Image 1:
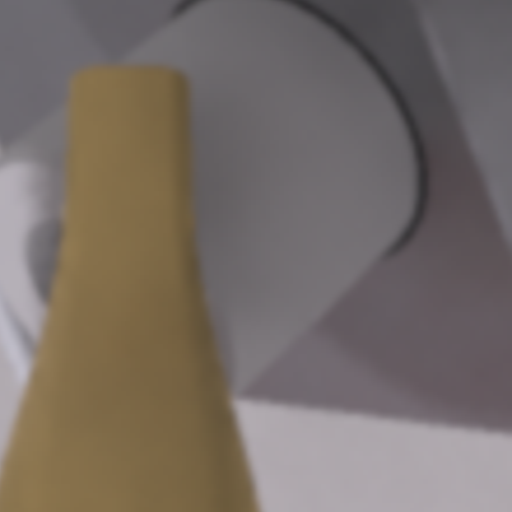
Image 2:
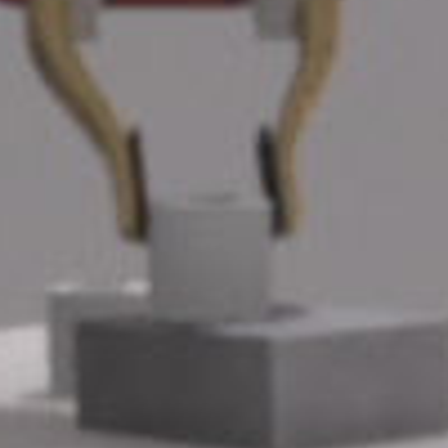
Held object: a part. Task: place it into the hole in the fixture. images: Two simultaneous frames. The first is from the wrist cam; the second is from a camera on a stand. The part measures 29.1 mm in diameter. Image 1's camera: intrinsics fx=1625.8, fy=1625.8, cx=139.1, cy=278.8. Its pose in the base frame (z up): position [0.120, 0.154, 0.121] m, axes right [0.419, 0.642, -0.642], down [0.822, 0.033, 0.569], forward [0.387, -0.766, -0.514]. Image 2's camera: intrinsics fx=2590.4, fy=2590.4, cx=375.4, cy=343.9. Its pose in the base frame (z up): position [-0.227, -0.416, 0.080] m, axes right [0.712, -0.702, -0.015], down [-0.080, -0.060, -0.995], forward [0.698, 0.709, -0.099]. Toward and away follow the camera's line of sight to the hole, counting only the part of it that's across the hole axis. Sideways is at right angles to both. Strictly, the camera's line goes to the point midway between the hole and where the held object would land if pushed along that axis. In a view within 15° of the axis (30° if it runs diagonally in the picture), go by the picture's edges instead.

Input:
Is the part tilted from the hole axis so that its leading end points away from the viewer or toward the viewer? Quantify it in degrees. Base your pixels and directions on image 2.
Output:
0°
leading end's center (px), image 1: [286, 130]
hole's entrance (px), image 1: [287, 129]
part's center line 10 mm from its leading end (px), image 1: [220, 187]
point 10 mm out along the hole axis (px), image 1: [221, 186]
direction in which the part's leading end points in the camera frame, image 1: [0.64, -0.57, 0.51]
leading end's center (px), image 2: [210, 316]
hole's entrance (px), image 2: [210, 317]
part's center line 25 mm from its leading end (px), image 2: [208, 210]
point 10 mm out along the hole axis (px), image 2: [210, 274]
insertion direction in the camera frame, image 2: [0.01, 0.99, 0.10]
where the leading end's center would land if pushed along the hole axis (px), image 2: [210, 317]
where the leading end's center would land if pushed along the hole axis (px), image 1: [287, 129]
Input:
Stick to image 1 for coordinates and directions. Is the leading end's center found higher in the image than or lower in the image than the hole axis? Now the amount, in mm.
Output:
0 mm
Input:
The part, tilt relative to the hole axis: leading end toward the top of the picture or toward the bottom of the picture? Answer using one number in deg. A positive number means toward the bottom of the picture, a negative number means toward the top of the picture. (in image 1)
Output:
0
